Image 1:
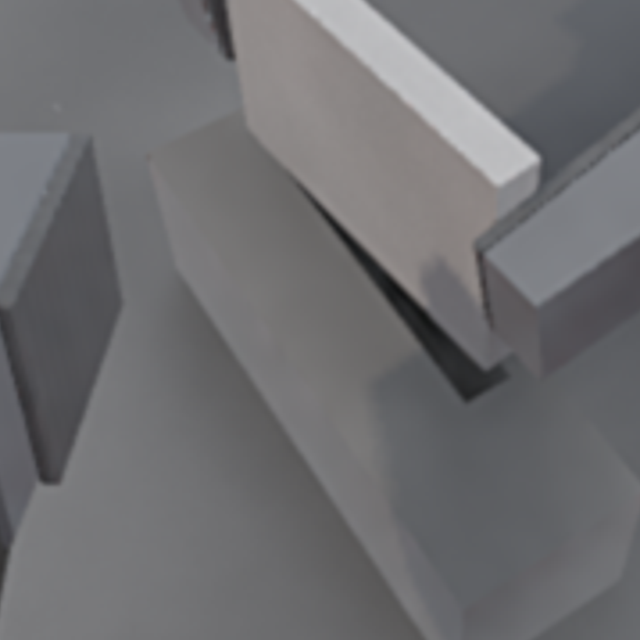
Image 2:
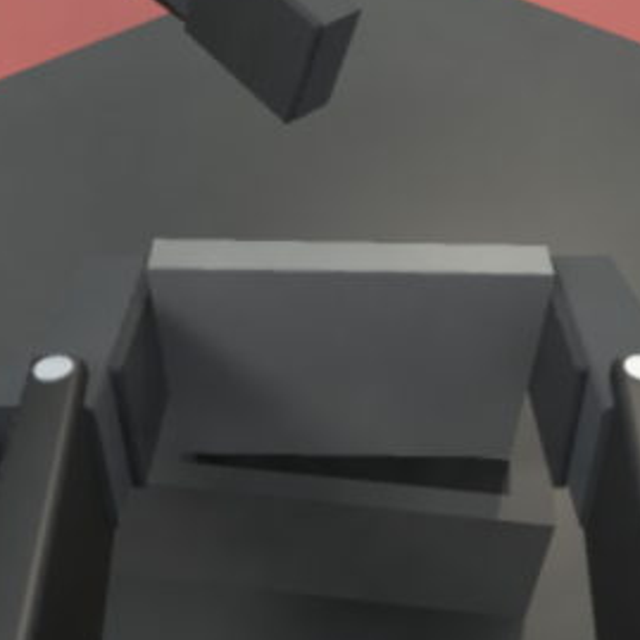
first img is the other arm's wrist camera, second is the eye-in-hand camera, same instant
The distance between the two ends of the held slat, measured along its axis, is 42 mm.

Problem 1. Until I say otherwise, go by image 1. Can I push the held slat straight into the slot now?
Not yet. Roll the held slat 6° clockwise, as seen from its rear end. Then guide it straight in.

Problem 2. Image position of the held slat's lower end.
[377, 232]

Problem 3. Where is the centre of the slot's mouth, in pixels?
[379, 250]

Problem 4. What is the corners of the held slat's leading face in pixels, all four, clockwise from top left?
[248, 129], [281, 110], [520, 346], [486, 371]

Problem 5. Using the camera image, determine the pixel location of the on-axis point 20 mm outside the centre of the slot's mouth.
[374, 167]

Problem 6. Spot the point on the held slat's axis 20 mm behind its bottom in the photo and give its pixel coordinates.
[372, 145]

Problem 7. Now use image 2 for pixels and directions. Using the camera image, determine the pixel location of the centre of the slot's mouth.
[345, 460]

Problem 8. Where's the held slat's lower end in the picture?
[345, 440]

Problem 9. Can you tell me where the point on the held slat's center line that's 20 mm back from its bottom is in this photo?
[348, 361]

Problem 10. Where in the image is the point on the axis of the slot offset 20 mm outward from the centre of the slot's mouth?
[348, 385]

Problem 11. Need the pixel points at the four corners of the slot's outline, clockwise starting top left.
[190, 427], [509, 459], [510, 496], [179, 462]

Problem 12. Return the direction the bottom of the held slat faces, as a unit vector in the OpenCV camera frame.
[-0.02, 0.71, 0.70]

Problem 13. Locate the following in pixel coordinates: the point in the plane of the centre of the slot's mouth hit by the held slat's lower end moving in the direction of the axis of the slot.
[344, 459]

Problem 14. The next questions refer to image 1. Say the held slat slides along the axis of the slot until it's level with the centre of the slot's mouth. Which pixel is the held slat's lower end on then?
[378, 252]
